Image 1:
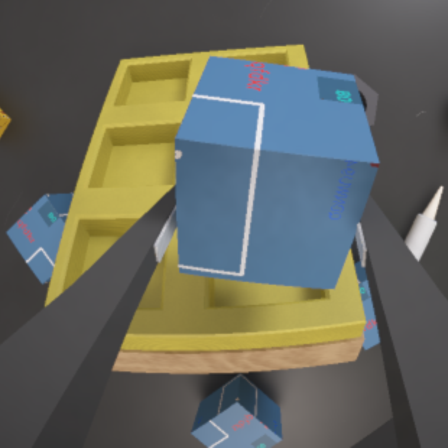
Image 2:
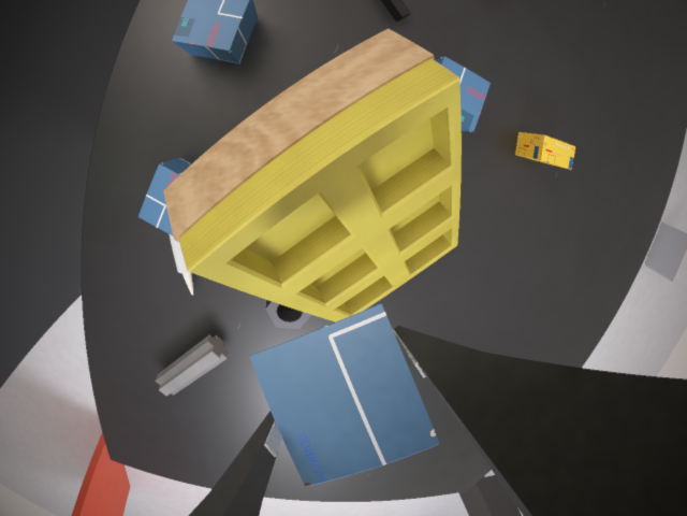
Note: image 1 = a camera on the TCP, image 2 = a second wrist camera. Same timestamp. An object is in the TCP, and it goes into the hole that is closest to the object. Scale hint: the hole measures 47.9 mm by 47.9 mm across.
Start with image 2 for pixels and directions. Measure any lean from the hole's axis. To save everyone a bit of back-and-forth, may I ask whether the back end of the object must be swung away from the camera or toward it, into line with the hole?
Toward
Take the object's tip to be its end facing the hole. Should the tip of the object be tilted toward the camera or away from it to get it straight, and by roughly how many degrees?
Away from the camera, 11°
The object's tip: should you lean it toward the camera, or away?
away
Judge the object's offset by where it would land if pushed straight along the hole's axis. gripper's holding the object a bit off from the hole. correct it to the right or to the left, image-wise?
to the right
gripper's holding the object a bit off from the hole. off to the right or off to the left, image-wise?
to the left
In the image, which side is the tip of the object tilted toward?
Right
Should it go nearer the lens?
No
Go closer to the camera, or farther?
Farther.
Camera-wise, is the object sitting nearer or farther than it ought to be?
nearer
